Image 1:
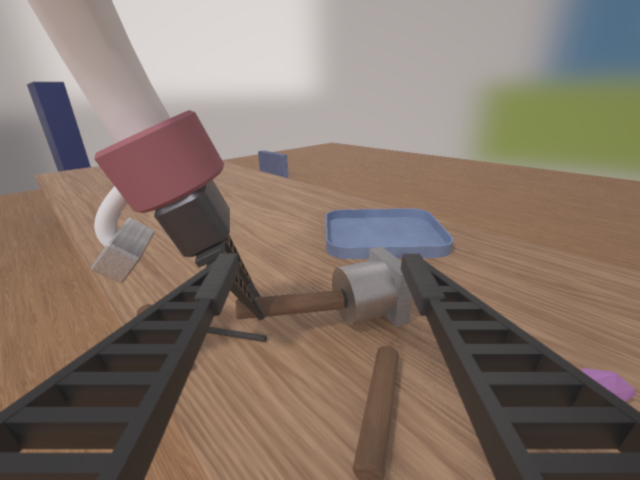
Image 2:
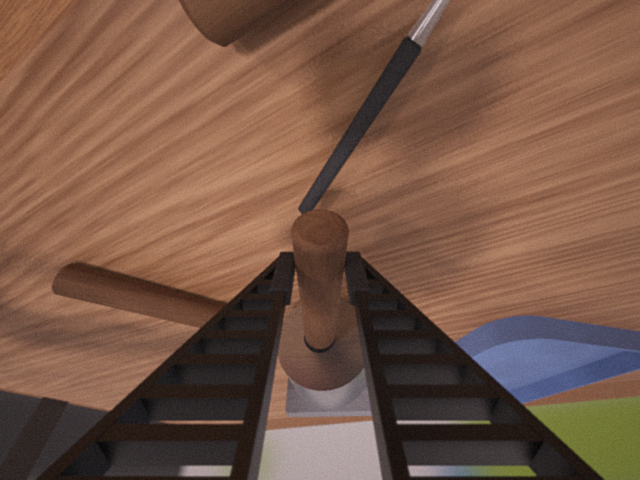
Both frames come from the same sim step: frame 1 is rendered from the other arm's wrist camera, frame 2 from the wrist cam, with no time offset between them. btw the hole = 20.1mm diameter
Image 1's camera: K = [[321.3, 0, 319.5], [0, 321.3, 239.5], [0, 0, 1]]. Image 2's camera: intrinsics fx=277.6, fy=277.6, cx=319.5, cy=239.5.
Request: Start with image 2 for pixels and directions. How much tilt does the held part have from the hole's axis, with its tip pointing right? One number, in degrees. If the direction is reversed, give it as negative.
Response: -4.9
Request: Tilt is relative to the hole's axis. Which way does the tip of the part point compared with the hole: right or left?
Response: Left
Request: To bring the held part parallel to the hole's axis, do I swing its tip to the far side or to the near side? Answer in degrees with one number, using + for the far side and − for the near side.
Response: -6.7
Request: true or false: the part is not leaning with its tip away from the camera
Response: false
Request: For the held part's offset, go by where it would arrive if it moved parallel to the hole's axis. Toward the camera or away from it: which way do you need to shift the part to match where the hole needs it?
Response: Toward
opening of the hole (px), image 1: (343, 298)
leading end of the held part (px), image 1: (342, 299)
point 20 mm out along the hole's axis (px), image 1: (325, 302)
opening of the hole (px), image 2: (319, 336)
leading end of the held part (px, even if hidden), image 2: (319, 334)
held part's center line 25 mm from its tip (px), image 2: (319, 319)
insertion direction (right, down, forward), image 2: [0.11, 0.67, 0.73]
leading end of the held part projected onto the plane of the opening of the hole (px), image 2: (320, 335)
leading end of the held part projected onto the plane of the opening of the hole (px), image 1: (343, 299)
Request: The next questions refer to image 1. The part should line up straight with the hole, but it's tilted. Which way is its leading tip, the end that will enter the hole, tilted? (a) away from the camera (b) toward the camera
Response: b
